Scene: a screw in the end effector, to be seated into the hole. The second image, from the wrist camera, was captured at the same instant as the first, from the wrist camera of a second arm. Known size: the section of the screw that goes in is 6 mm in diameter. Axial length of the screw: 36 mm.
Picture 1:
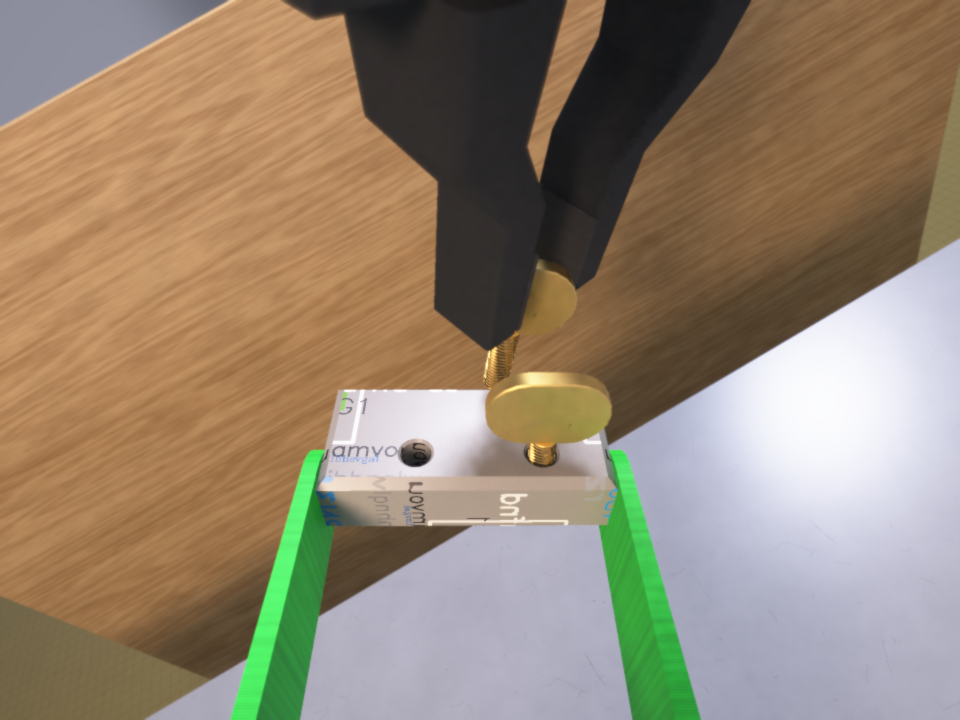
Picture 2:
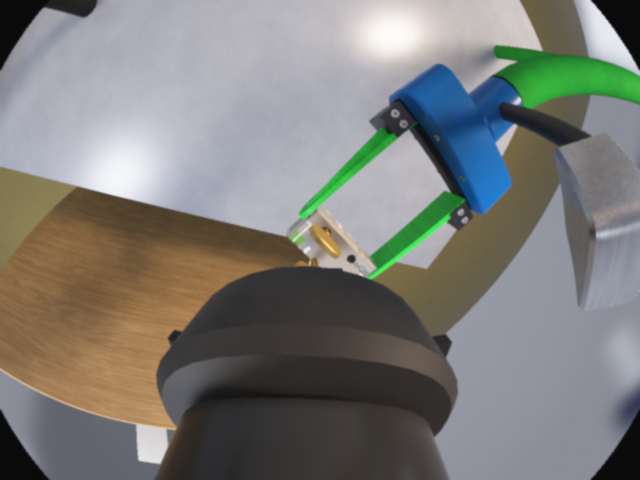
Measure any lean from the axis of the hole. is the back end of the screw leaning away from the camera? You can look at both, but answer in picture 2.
no
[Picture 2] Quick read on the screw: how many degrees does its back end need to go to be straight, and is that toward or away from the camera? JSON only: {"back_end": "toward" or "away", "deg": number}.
{"back_end": "away", "deg": 8}
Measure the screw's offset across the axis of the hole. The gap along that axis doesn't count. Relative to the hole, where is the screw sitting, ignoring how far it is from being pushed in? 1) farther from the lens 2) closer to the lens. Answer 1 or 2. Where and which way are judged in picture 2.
2
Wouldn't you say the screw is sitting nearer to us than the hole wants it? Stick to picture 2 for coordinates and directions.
Yes
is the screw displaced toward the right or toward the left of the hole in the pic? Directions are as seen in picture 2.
toward the left
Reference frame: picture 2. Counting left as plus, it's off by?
25.9 mm
